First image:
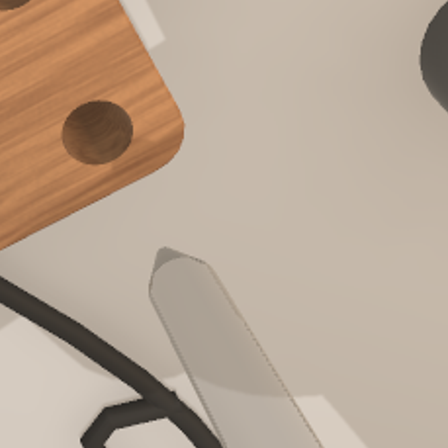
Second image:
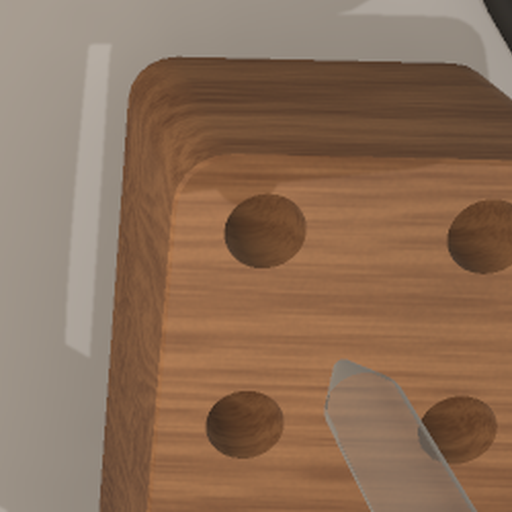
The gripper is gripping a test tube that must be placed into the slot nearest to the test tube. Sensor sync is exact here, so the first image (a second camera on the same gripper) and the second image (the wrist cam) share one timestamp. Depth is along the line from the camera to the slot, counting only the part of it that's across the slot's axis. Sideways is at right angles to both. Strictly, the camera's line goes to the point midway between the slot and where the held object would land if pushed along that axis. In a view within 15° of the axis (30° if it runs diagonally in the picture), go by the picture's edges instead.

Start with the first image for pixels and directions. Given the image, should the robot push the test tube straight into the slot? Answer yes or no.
Yes. It's lined up and straight, so slide it straight in.
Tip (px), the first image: [164, 254]
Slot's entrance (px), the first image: [97, 132]
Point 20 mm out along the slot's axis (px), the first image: [131, 192]
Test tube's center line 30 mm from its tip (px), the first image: [248, 404]
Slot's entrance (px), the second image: [265, 231]
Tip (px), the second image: [343, 367]
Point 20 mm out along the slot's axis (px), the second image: [303, 300]
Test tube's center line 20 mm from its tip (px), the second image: [403, 477]
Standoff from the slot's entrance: 36 mm
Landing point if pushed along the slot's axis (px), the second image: [266, 229]
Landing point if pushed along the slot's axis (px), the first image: [97, 134]
